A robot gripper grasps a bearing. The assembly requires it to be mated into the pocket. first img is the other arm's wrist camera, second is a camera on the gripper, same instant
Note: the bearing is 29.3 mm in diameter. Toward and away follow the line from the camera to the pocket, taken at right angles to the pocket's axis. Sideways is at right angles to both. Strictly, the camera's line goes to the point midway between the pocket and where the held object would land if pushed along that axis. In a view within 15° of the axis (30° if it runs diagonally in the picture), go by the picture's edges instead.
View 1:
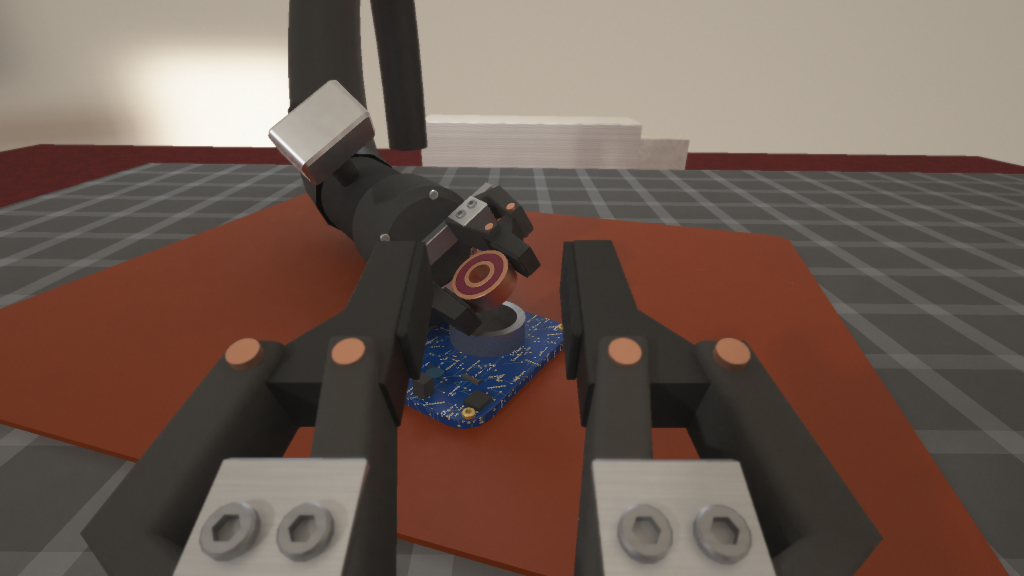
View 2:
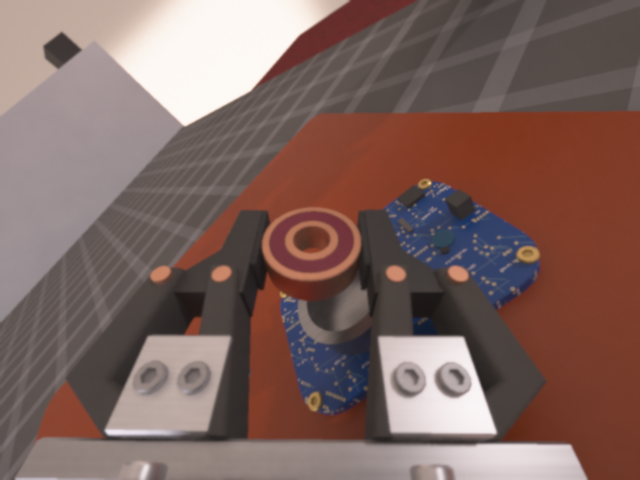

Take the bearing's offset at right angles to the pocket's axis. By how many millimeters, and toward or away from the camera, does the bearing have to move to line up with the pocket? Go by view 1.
1.8 mm away from the camera.
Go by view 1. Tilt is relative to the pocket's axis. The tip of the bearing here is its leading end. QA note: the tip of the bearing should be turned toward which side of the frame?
Left
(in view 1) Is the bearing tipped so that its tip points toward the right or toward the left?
Its tip points toward the right.
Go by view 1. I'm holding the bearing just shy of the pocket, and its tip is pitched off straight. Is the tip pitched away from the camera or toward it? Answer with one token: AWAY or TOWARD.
AWAY
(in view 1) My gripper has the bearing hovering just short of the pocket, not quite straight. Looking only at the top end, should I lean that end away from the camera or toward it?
Away from the camera.
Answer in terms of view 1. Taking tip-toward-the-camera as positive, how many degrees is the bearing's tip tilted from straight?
-20 degrees
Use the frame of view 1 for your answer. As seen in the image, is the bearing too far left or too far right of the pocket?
Too far right
